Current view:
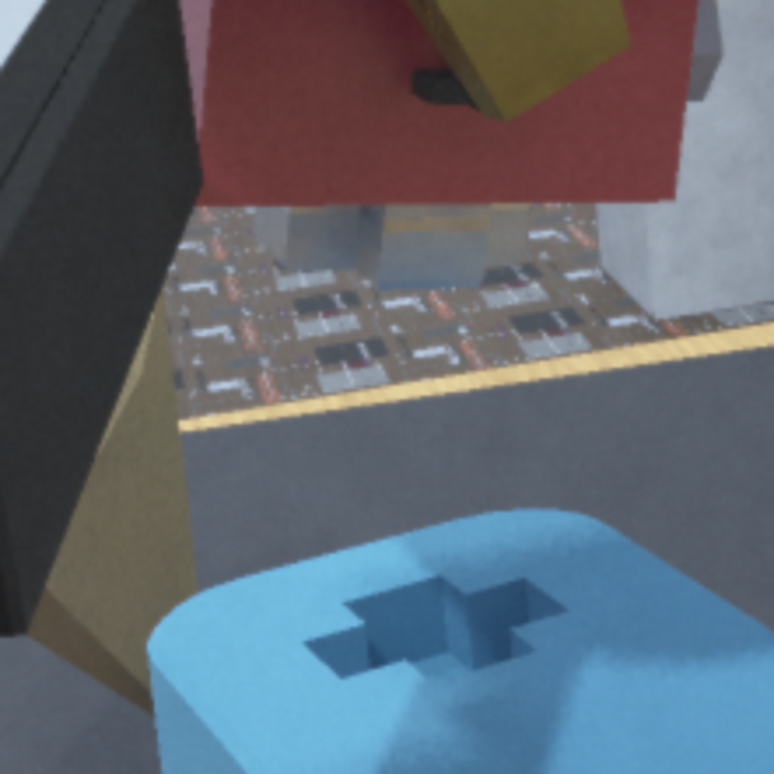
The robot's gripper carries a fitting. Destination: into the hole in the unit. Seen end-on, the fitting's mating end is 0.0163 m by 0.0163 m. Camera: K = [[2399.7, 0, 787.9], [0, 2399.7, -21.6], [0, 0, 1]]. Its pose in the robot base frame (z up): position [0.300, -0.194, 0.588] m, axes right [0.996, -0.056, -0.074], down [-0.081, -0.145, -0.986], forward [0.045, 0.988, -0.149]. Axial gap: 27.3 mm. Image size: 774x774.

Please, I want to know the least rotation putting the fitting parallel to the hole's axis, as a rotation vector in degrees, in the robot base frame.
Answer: [0, -11, 0]
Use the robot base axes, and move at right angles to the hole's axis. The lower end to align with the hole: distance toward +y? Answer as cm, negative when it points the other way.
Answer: 0.27
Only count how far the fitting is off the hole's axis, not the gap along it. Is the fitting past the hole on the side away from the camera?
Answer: No
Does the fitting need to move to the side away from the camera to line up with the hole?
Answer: Yes
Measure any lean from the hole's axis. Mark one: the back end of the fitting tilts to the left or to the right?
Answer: right
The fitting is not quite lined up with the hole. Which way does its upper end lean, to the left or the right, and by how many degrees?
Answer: To the right, 11.0°
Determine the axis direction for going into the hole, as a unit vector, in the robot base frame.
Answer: [0.00, 0.00, -1.00]
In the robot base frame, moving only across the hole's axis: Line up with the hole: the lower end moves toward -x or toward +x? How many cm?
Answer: +x, 0.03 cm
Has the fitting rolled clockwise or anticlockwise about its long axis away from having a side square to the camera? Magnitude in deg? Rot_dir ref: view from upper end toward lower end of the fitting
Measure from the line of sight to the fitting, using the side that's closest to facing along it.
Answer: Anticlockwise, 20.4°
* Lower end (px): (388, 254)
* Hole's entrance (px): (436, 626)
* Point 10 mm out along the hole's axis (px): (422, 488)
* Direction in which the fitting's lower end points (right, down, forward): [-0.12, 0.98, 0.14]
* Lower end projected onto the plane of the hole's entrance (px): (428, 643)
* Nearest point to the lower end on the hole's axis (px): (397, 243)
